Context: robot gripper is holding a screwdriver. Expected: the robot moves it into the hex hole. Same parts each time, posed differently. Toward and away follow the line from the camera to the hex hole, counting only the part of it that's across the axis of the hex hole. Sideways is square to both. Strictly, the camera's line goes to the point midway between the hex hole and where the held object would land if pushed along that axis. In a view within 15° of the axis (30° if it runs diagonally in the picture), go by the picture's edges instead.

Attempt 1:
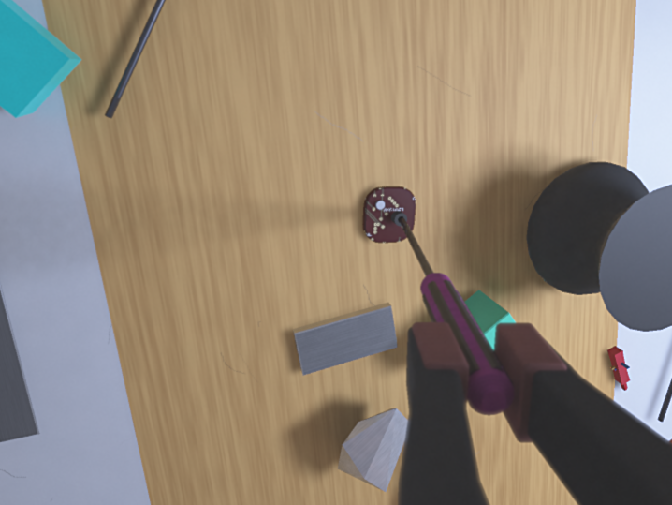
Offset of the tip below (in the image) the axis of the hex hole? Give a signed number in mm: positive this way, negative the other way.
-2
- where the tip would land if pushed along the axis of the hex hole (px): x=396, y=216
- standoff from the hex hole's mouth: 9 mm

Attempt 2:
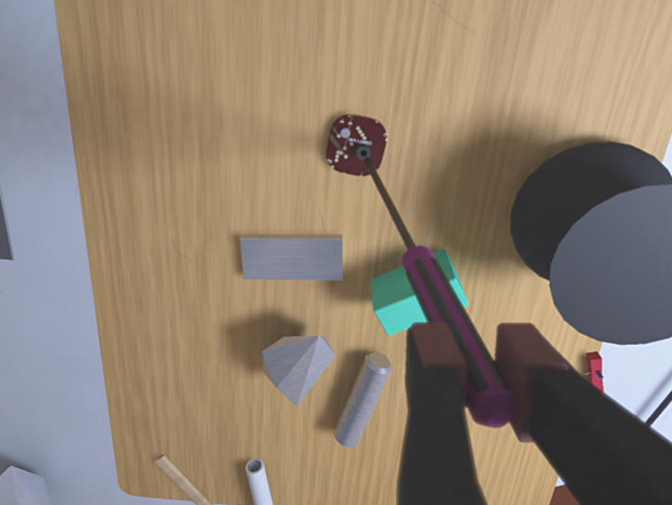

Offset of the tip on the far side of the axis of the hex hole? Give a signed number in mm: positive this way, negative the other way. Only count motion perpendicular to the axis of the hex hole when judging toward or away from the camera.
1
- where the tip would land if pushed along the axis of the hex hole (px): x=366, y=155
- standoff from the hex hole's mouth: 6 mm

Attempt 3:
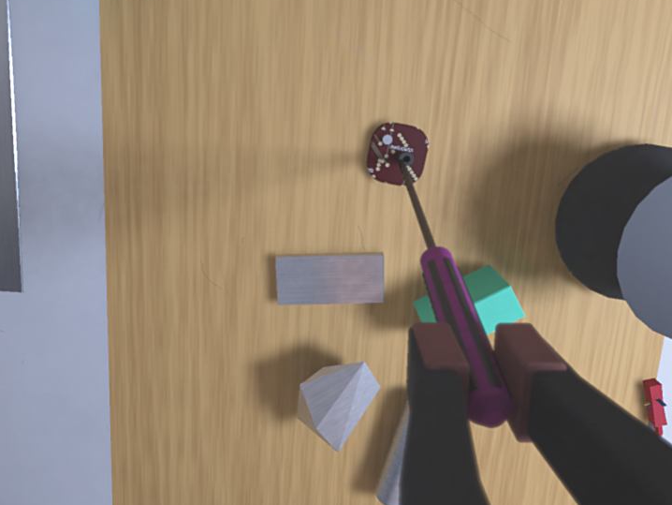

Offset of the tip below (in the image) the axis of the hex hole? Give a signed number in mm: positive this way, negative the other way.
1
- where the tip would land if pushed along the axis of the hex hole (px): x=400, y=161

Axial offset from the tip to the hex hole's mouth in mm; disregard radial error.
Hard to tell from nearly end-on: about 0 to 20 mm. A side view would settle it.

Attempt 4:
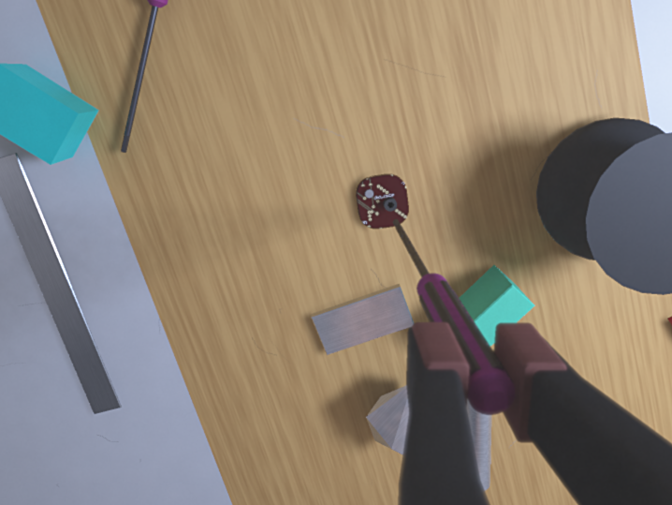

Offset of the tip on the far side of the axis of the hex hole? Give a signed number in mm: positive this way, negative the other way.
2
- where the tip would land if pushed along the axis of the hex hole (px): x=389, y=208
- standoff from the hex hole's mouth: 26 mm

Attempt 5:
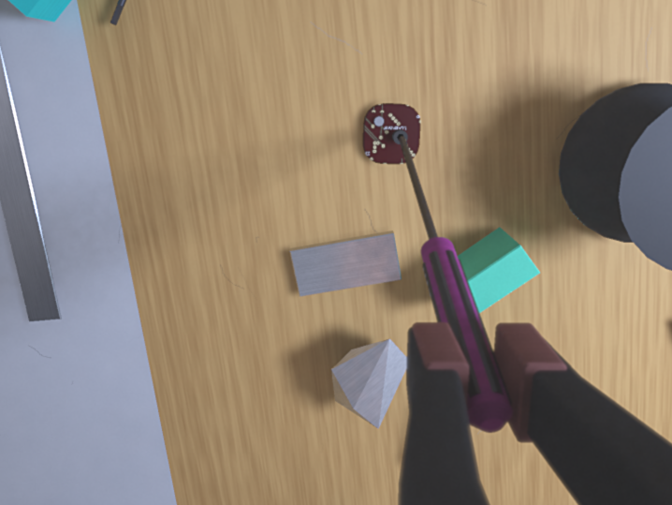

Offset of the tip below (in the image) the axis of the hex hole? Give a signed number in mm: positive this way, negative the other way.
-1
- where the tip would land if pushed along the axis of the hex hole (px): x=398, y=136

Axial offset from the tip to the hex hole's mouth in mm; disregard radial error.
Hard to tell from nearly end-on: about 3 to 31 mm. A side view would settle it.

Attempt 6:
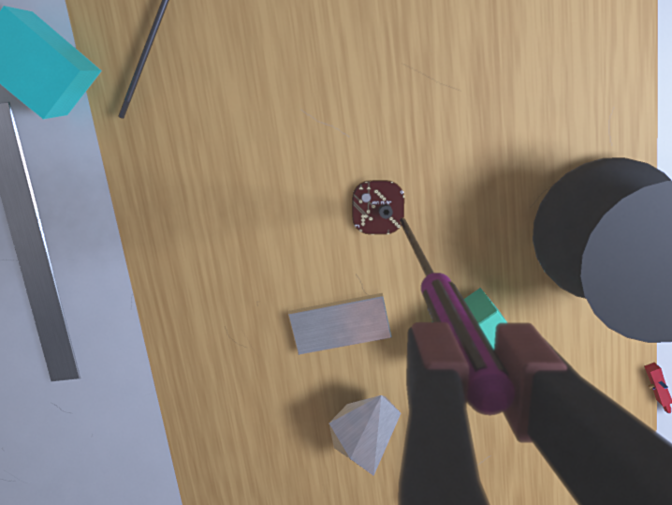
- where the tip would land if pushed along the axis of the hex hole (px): x=397, y=211
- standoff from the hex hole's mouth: 19 mm

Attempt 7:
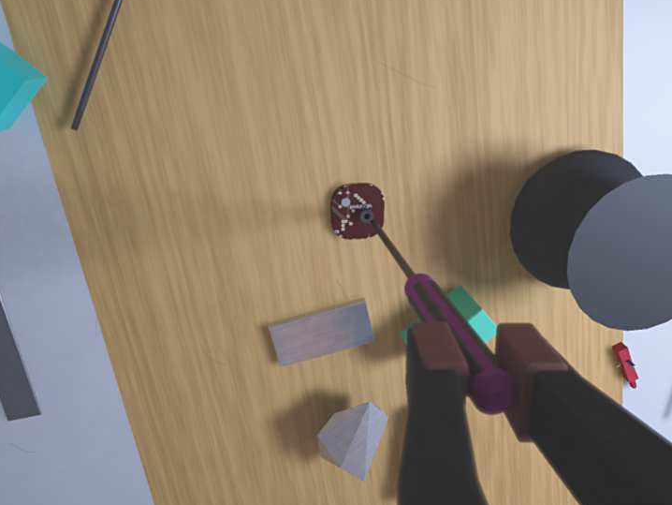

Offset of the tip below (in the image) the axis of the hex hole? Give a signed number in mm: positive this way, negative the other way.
0
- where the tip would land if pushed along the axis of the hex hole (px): x=368, y=215
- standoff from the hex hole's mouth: 10 mm

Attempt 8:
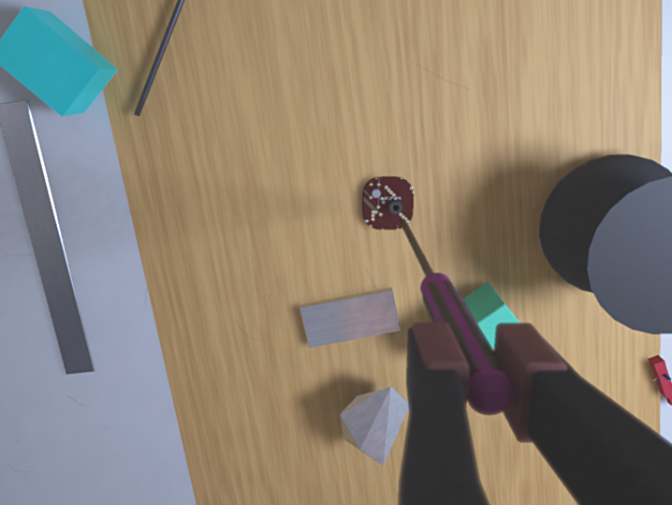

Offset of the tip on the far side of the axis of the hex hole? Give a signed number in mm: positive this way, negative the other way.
0
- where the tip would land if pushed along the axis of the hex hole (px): x=395, y=207
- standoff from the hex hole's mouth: 26 mm
